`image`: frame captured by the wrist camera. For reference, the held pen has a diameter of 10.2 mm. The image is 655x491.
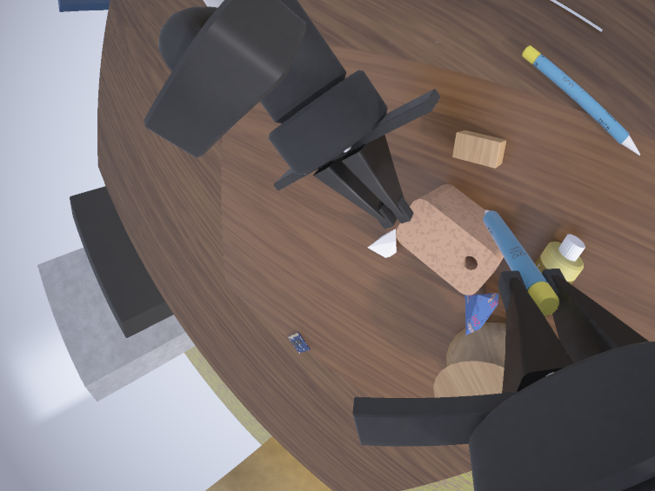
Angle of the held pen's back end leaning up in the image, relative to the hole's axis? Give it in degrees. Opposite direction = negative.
-0.2

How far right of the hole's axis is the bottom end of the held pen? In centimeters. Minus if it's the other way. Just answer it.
0.89

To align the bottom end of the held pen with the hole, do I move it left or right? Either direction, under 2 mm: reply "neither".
Left

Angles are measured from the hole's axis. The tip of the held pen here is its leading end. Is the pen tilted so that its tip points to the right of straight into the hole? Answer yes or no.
no

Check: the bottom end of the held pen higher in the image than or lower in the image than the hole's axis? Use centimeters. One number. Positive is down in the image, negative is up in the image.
-4.13

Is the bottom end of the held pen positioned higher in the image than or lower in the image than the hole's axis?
Higher
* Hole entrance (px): [470, 263]
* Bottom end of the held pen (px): [485, 210]
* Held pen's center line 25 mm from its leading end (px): [495, 224]
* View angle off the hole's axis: 31.8°
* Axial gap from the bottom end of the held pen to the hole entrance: 0.34 cm
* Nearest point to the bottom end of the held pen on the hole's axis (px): [468, 265]
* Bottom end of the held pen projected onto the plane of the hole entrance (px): [487, 208]
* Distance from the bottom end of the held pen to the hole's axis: 4.23 cm
